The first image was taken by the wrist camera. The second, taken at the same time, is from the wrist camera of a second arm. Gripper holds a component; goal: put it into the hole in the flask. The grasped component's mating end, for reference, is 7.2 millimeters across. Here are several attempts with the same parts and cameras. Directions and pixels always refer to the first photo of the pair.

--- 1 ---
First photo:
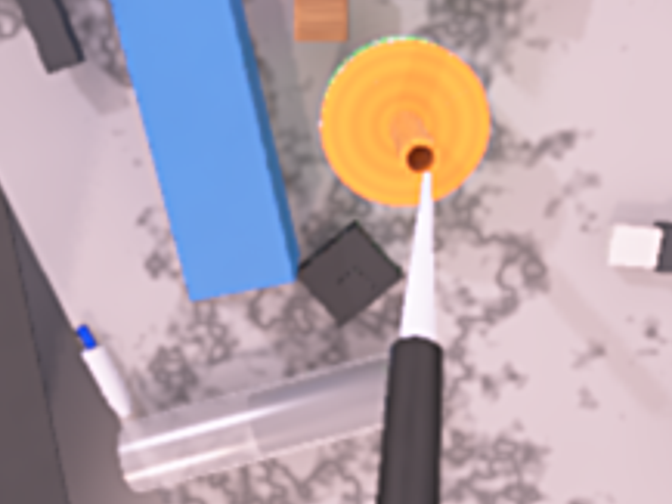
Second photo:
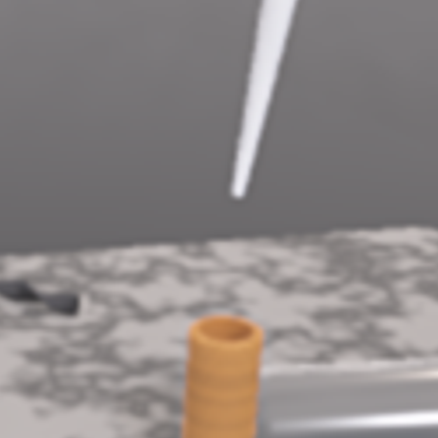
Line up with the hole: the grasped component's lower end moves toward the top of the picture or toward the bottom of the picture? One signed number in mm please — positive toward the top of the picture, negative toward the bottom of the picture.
-0.3
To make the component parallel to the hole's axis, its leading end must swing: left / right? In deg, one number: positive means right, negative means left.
-6
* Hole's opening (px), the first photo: [420, 159]

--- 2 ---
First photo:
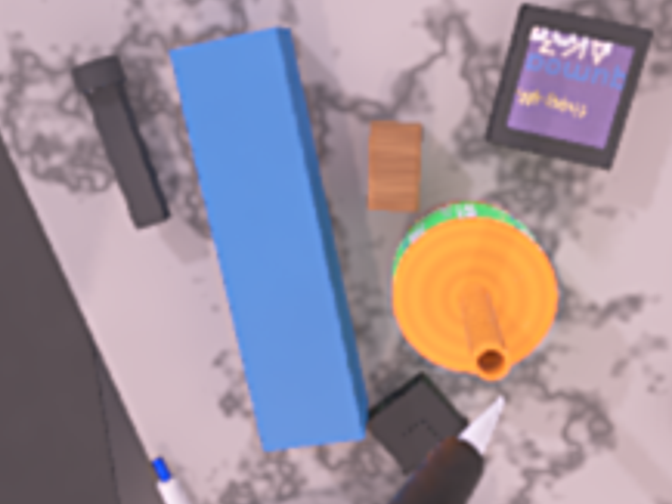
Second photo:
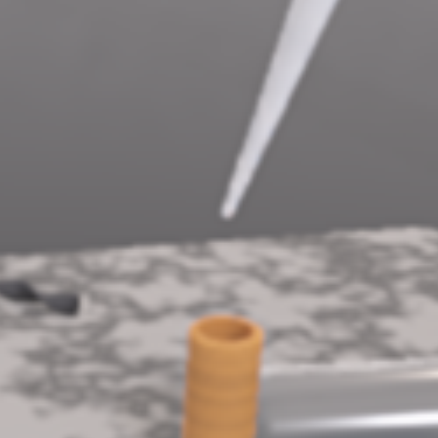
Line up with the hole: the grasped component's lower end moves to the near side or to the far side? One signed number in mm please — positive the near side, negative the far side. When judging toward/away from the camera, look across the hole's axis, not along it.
3.7
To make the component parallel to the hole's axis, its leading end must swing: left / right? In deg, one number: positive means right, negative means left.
-12
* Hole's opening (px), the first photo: [491, 362]

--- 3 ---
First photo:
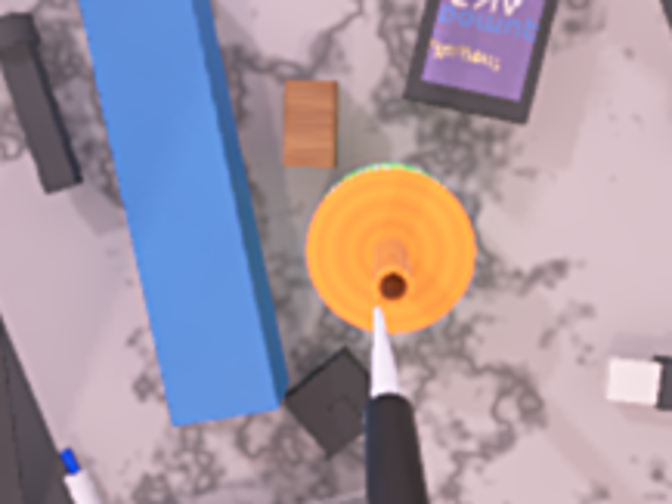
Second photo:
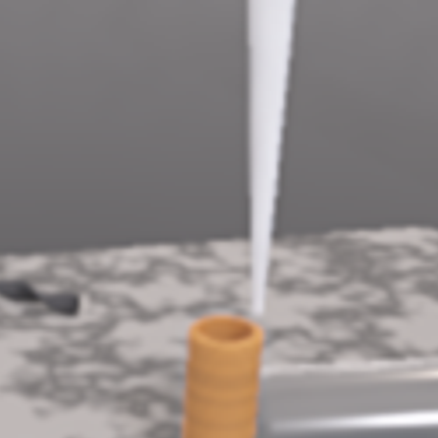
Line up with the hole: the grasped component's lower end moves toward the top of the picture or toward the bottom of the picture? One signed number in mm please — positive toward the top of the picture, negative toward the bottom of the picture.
6.4
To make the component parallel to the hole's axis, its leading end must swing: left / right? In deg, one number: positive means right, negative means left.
2
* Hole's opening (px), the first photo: [393, 287]

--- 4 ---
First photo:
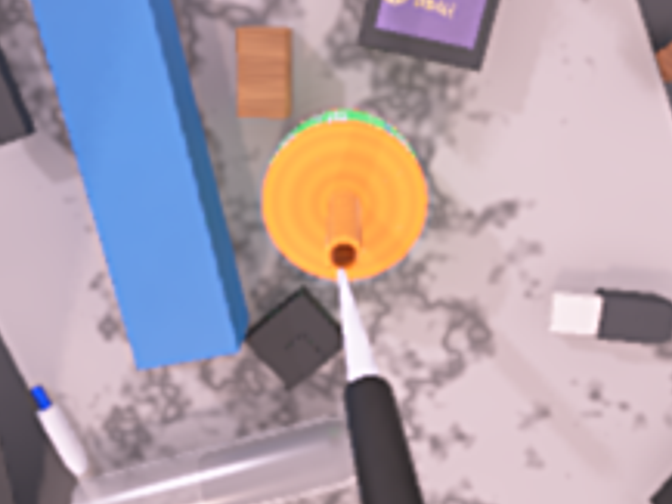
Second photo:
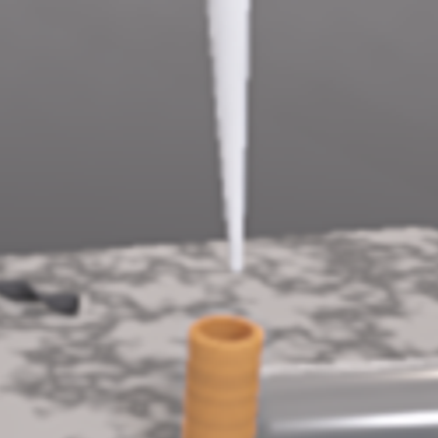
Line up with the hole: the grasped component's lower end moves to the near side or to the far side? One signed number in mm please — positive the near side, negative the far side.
1.5
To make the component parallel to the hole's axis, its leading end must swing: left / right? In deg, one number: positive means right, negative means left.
6
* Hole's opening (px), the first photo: [343, 256]

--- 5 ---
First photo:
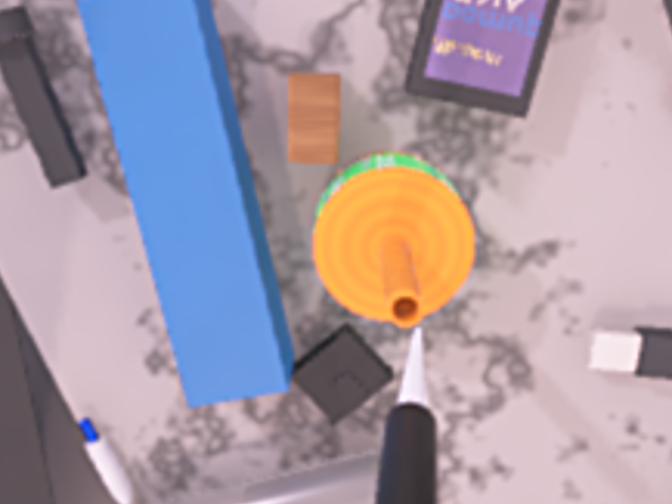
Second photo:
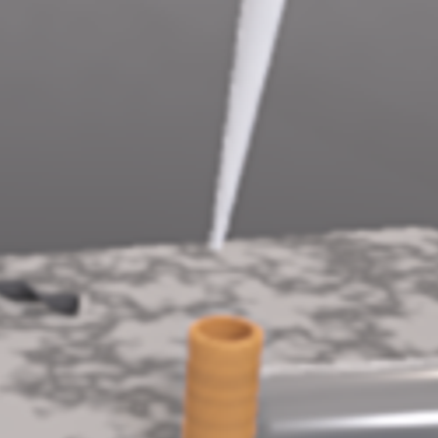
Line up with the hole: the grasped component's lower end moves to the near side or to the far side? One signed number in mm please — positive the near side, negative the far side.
1.0
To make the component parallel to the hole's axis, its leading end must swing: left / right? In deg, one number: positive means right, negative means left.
-6
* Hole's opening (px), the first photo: [405, 309]

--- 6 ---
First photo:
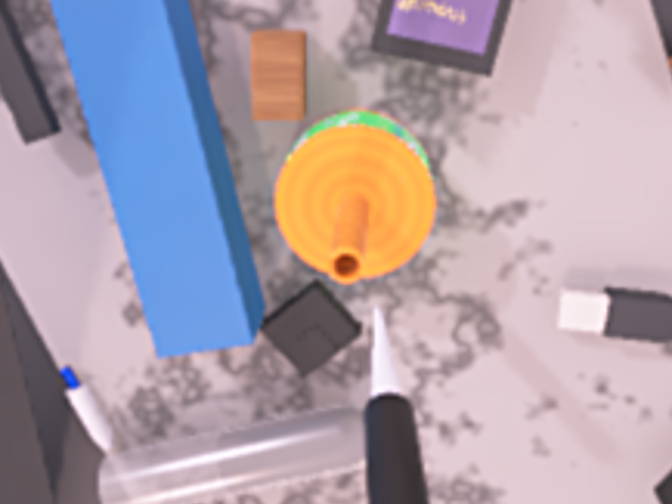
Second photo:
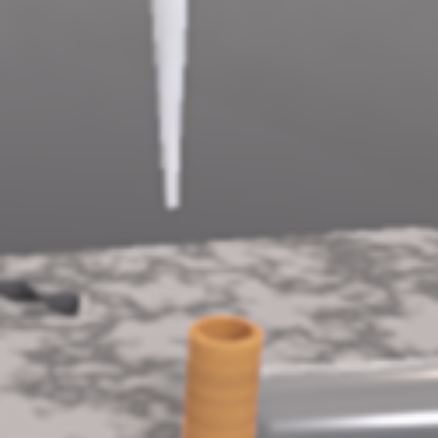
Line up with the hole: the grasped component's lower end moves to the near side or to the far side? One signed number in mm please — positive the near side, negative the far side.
5.4
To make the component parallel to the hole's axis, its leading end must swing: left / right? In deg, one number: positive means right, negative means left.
3
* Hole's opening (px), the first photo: [346, 265]
